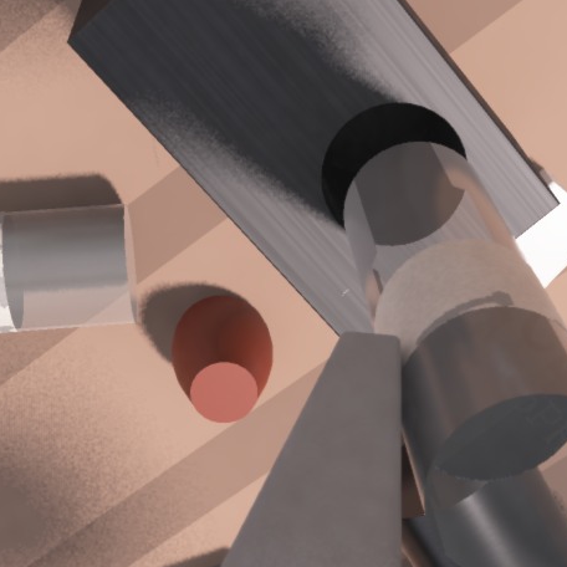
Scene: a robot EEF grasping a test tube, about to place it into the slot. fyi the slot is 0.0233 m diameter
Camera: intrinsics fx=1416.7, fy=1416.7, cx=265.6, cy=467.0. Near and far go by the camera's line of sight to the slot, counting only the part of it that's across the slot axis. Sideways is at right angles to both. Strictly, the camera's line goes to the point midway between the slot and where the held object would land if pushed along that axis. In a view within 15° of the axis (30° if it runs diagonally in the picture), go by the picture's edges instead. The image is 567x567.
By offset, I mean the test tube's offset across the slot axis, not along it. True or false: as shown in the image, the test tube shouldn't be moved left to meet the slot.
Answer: False

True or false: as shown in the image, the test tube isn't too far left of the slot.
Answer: True

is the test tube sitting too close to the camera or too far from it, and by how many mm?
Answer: too far from the camera, 2.8 mm

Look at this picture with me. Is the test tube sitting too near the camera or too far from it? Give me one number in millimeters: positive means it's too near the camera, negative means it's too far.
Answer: -2.8 mm
